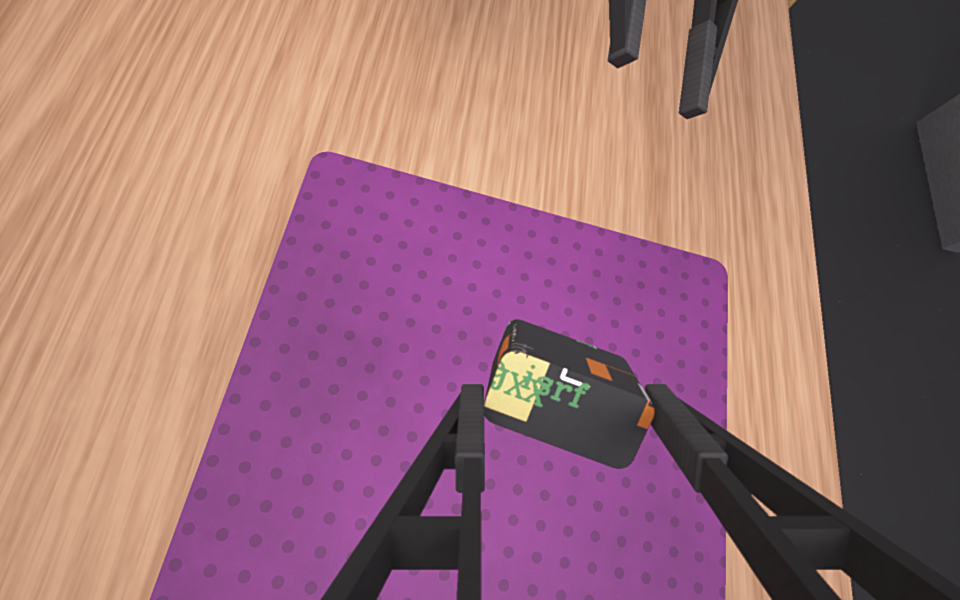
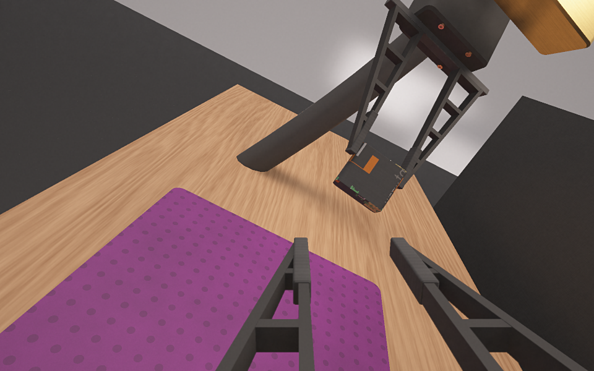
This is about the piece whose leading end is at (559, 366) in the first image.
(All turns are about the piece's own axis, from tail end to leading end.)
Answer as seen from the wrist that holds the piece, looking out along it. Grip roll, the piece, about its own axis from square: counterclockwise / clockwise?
clockwise
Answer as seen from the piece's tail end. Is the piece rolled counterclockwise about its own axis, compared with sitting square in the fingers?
no
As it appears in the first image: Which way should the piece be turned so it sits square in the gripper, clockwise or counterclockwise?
counterclockwise
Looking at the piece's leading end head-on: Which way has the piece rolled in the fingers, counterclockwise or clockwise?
counterclockwise
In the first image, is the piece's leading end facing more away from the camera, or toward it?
away
